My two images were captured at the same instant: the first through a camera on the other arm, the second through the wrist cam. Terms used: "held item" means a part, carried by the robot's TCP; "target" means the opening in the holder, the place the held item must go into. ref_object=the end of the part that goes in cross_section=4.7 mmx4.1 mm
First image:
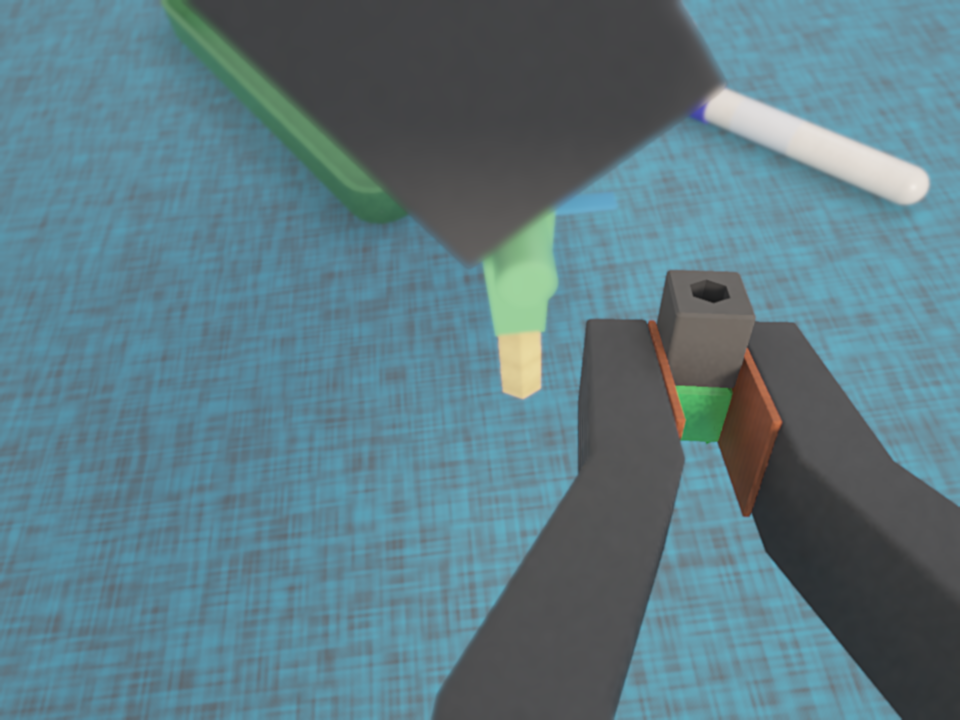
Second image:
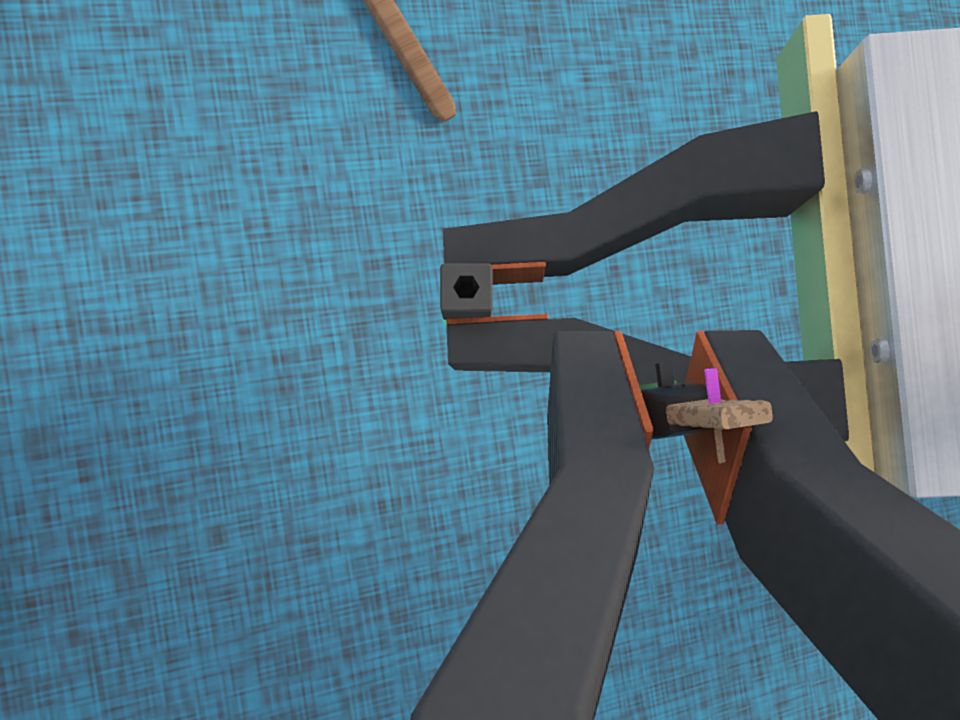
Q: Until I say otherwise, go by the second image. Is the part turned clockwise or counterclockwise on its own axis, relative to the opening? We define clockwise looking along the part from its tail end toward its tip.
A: Counterclockwise
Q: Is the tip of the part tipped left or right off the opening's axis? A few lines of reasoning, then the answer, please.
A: Tip at [565, 404]
50 mm back along its center line: [690, 411]
If it were straight, that would be at [617, 391]
The difference has a component of 74.1 px right
At about 7.71 px/mm, that's 74.1 / 7.71 = 9.6 mm
Its tail end leans asin(9.6 / 50) = 11° that way, so its tip points left
So: Left
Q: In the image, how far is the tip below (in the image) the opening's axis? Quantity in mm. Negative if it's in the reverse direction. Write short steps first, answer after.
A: Tip at [565, 404], opening at [466, 287]
Gap along the axis ≈ 0.6 mm
Pushed straight in, it lands at [565, 404]
Its miss has a component of 117.3 px down in the image
Scale that way ≈ 4.93 px/mm
Offset = 117.3 / 4.93 = 23.8 mm
So: +23.8
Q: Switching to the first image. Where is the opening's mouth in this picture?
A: [709, 291]
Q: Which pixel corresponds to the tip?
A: [520, 382]
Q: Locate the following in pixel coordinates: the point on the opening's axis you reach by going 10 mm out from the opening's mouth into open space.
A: [726, 222]
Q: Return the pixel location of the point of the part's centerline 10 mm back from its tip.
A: [518, 321]
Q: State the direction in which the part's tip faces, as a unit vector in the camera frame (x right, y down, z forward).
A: [0.07, 0.62, 0.78]
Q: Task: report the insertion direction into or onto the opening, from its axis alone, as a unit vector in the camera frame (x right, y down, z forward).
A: [0.01, 0.76, 0.65]
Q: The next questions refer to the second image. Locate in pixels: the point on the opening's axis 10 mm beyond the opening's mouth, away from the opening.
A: [465, 276]
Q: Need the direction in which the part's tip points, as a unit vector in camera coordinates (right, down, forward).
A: [-0.20, 0.04, 0.98]
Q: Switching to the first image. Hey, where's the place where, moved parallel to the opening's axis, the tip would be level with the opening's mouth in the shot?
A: [520, 385]
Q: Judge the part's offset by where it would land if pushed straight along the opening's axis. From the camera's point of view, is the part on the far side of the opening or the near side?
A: The near side
